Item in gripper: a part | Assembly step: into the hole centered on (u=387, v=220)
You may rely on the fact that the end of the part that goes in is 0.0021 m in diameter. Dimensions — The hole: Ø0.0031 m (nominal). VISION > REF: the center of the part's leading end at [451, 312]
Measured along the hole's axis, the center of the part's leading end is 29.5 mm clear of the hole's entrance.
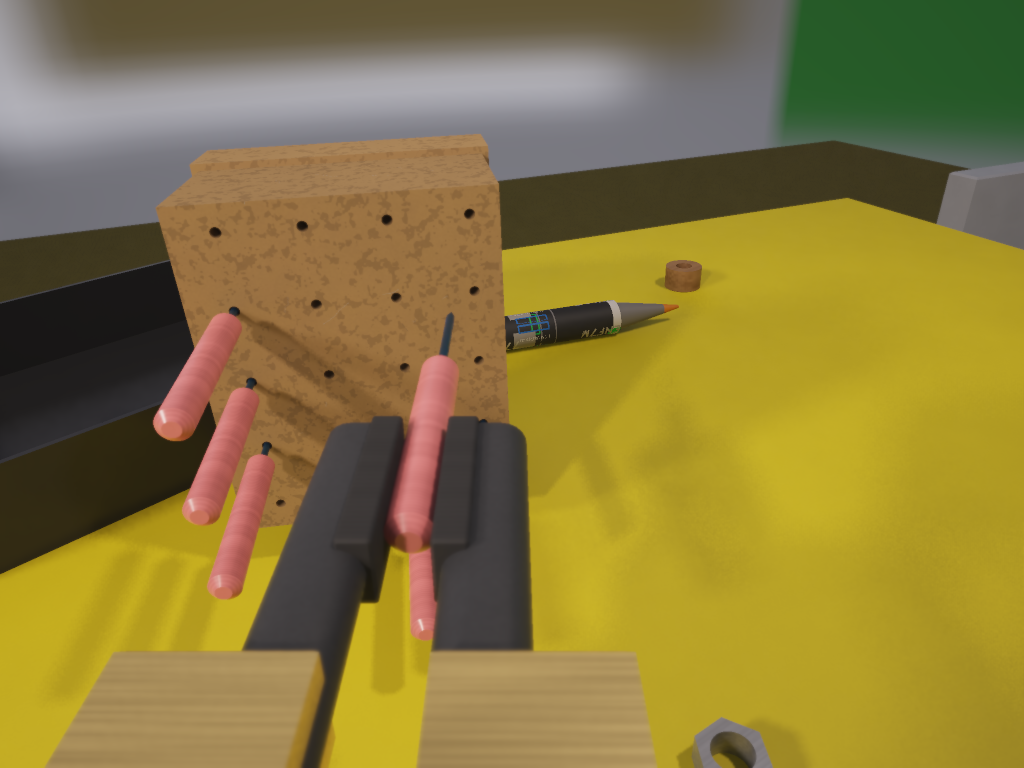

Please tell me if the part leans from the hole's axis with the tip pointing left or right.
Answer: right
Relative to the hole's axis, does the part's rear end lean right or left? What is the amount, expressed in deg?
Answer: 8 deg left
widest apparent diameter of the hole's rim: 12 px
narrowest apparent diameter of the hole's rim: 11 px
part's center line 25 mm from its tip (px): [442, 358]
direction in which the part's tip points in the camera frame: [0.00, -0.49, 0.87]
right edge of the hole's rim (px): [392, 219]
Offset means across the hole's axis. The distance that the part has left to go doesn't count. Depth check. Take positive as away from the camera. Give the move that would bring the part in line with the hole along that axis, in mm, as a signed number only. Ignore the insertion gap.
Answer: -16.1
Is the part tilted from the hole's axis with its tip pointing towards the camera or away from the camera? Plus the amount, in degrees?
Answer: 1 deg towards
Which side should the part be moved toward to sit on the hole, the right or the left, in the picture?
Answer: left
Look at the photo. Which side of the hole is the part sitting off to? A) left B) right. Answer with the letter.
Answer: B
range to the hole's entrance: 20.1 cm
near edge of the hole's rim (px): [386, 214]
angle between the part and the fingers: 0 deg
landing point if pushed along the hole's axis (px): [444, 273]
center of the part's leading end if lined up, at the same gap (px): [385, 253]
